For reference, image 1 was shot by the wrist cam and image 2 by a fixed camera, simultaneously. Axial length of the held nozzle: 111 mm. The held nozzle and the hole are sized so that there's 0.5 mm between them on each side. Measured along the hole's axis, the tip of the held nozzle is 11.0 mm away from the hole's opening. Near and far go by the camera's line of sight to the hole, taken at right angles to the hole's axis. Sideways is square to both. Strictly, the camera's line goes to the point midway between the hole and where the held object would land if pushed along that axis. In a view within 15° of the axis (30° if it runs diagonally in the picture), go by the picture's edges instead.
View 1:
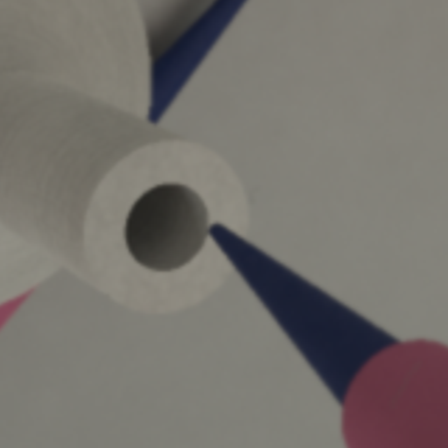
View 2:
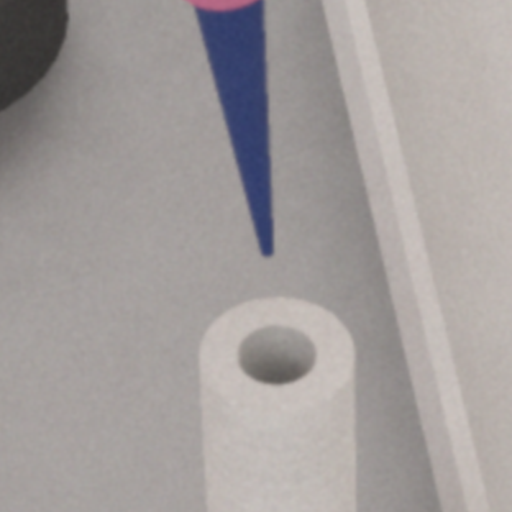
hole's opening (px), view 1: [167, 227]
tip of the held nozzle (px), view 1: [216, 230]
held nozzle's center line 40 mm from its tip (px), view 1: [434, 432]
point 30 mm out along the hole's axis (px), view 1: [334, 320]
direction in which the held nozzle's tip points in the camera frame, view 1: [-0.44, -0.18, 0.88]
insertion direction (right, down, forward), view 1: [-0.51, -0.09, 0.85]
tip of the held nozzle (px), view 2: [267, 252]
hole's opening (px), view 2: [276, 355]
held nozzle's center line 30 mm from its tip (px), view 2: [231, 20]
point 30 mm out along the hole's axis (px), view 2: [269, 113]
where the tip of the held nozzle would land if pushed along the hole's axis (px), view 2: [270, 337]
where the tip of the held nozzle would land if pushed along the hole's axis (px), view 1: [161, 201]

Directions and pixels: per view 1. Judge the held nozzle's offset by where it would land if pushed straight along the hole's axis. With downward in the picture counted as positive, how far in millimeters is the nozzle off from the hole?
-2 mm

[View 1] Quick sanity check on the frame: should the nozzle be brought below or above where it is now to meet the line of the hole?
Below

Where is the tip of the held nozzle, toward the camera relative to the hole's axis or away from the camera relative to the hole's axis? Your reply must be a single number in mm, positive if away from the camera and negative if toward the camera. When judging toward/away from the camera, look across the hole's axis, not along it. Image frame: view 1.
-2

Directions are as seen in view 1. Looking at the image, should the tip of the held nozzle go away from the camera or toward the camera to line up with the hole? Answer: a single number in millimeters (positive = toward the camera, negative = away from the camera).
-2

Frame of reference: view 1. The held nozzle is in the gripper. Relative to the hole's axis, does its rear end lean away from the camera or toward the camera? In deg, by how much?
toward, 1°

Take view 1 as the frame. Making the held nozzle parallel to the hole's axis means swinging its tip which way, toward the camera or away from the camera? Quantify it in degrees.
toward, 1°

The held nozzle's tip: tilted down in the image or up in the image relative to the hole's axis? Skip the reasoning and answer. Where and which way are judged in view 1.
up

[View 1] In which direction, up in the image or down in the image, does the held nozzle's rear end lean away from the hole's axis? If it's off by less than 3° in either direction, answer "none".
down

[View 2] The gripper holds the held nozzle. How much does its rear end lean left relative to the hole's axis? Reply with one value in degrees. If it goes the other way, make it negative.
4

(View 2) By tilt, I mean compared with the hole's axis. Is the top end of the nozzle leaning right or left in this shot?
Left.
